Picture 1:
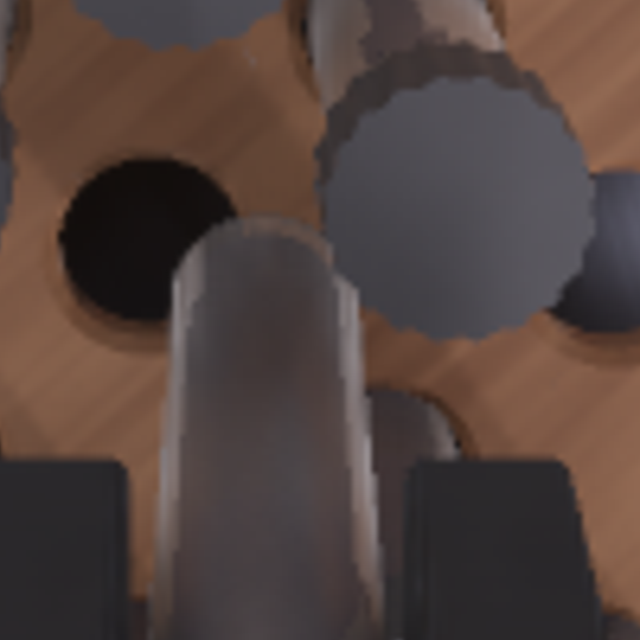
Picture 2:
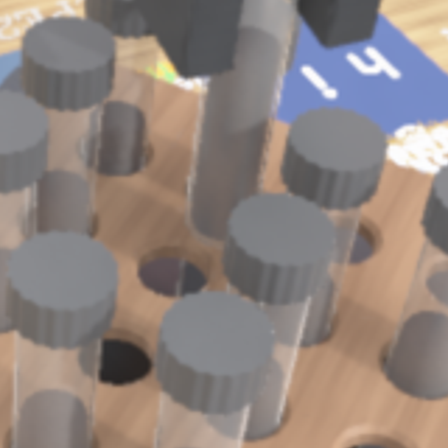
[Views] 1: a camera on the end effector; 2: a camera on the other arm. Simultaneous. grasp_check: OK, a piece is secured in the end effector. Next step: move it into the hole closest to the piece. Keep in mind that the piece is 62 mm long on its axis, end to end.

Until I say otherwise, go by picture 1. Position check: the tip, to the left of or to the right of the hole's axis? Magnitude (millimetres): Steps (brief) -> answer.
Tip at (264, 296), hole at (151, 251)
Gap along the axis ≈ 7.6 mm
Pushed straight in, it lands at (259, 253)
Its miss has a component of 107.7 px to the right
Scale that way ≈ 16.4 px/mm
Offset = 107.7 / 16.4 = 6.6 mm
Answer: right, 6.6 mm
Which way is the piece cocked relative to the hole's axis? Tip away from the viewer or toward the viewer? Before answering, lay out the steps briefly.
If it were straight, the piece would be seen about 20° from end-on
It's seen about 23° from end-on
Its back end leans 23 - 20 = 3° away from the viewer, so its tip points toward the viewer
Answer: toward
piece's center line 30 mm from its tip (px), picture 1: (266, 537)
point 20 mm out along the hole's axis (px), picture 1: (153, 373)
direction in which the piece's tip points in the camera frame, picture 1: [0.00, -0.19, 0.98]
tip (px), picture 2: (219, 224)
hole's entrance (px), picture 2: (173, 267)
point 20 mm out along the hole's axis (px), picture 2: (188, 169)
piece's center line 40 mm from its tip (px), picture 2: (252, 14)
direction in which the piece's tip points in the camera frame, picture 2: [-0.03, 0.63, 0.77]
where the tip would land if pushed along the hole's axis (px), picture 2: (213, 259)
